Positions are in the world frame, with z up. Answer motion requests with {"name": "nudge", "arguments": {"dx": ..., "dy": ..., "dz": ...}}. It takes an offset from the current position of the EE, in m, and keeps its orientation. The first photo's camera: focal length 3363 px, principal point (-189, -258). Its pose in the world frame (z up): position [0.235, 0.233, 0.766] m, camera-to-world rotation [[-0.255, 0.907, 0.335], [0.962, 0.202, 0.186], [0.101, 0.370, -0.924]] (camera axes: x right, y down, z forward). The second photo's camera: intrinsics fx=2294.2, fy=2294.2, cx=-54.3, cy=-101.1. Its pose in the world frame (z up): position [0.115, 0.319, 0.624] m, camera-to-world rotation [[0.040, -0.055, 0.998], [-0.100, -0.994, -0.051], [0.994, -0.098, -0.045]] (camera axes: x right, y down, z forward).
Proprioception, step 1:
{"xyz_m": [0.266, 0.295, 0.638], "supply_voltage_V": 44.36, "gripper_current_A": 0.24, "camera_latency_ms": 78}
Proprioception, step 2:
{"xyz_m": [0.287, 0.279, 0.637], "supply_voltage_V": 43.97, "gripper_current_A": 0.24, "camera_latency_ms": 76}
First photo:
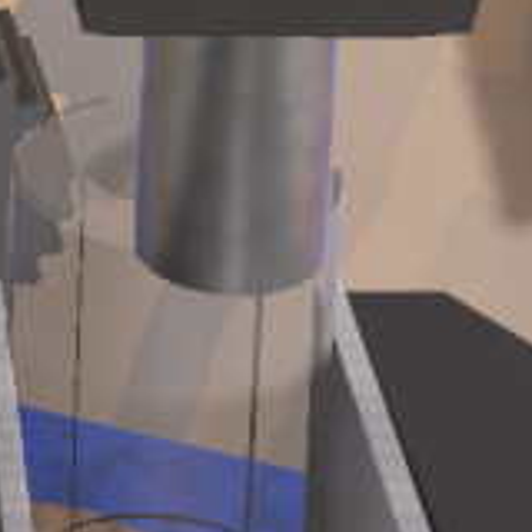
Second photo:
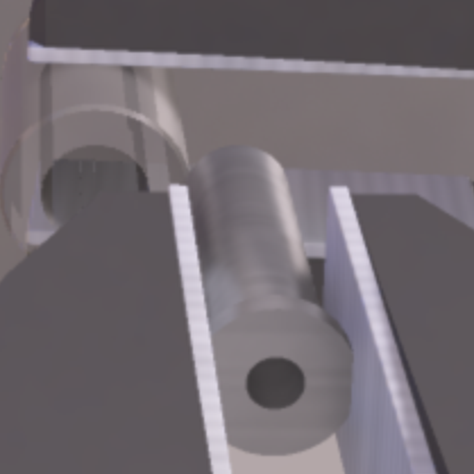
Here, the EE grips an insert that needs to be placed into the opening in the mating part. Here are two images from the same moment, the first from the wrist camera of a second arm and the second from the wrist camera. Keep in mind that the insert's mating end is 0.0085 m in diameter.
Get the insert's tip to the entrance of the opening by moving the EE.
{"name": "nudge", "arguments": {"dx": 0.002, "dy": 0.001, "dz": -0.011}}
